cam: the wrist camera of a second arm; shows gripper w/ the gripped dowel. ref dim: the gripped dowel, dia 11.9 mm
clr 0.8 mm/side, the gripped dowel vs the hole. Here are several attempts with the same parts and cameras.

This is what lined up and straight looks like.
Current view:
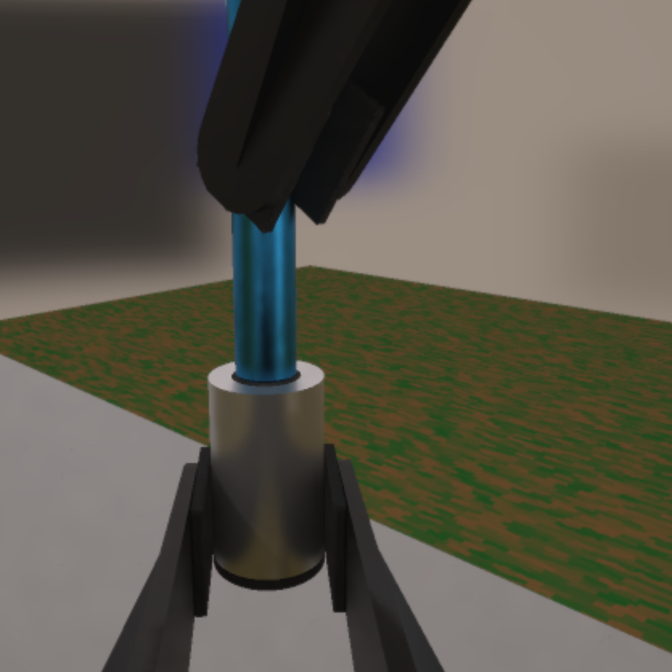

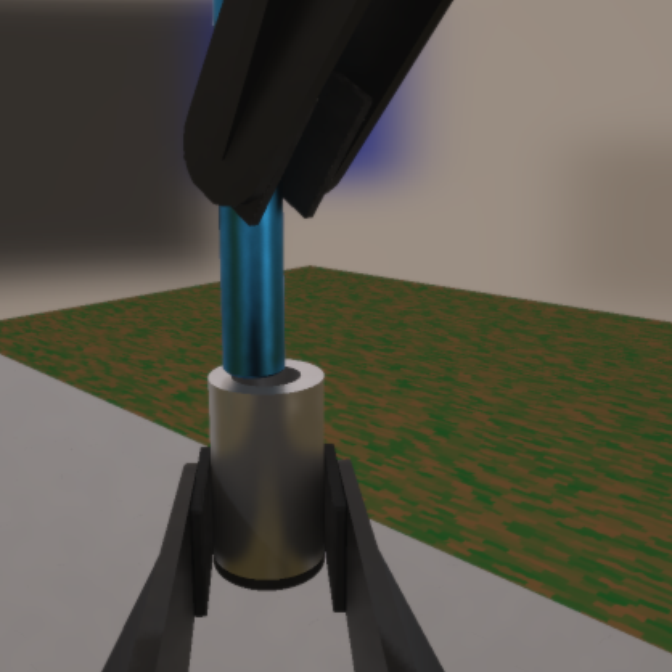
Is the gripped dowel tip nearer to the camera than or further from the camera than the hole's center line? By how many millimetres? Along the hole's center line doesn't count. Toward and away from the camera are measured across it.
1 mm nearer
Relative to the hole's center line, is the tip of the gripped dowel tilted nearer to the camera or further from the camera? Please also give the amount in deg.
0 deg
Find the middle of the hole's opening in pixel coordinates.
(266, 375)
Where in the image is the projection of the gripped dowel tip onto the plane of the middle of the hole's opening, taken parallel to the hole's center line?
(254, 377)
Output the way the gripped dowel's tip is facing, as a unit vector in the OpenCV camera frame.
[0.01, 0.98, 0.18]

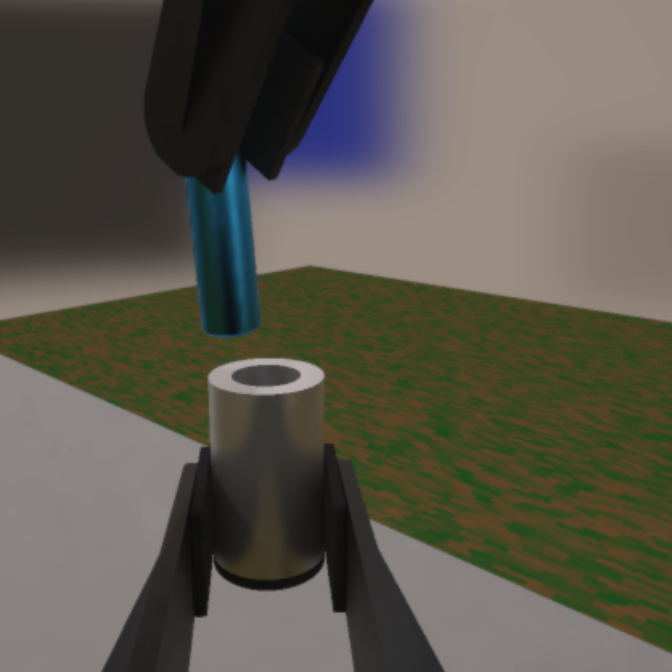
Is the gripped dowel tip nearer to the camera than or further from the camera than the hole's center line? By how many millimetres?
7 mm further
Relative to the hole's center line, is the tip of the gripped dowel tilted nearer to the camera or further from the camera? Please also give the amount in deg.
5 deg further
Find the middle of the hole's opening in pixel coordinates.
(266, 375)
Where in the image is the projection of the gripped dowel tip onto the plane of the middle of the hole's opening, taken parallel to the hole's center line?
(232, 364)
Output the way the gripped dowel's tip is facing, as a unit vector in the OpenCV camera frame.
[0.08, 0.96, 0.27]

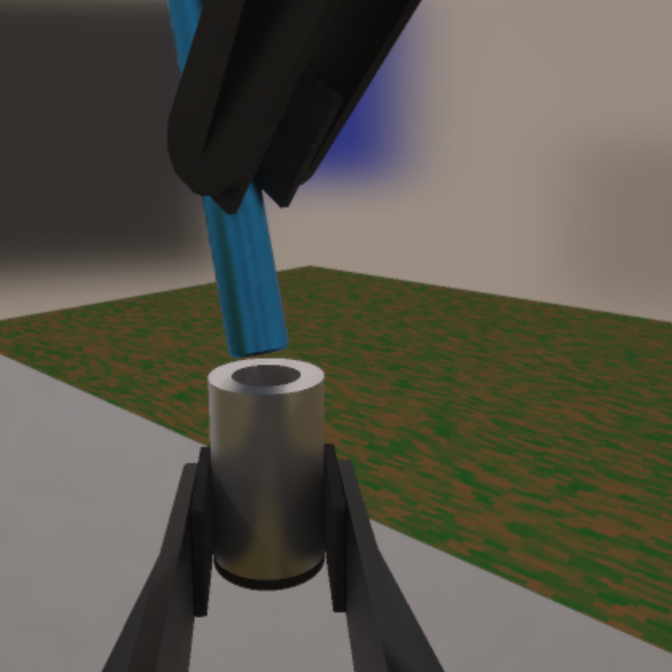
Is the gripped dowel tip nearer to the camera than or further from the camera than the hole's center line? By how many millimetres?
2 mm further
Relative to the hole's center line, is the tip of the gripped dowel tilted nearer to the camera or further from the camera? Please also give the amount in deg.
12 deg nearer
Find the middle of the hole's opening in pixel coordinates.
(266, 375)
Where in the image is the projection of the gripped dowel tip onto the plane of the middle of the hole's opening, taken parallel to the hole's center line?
(260, 371)
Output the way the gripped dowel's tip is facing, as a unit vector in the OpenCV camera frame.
[0.17, 0.98, -0.02]

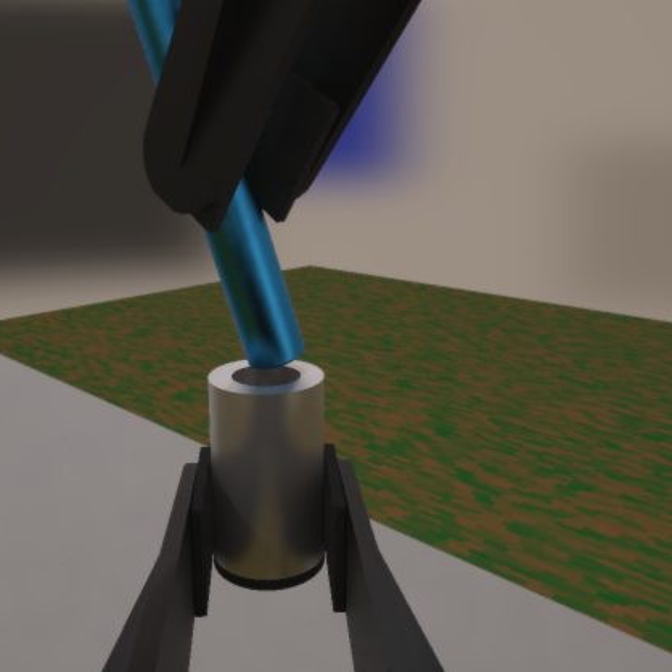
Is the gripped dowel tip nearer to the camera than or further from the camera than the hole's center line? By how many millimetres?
6 mm further
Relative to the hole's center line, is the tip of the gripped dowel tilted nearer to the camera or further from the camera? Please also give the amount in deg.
4 deg further
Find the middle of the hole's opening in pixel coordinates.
(266, 375)
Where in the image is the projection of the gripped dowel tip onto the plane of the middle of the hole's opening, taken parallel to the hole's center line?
(277, 365)
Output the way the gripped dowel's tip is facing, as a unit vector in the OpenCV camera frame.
[0.29, 0.93, 0.25]
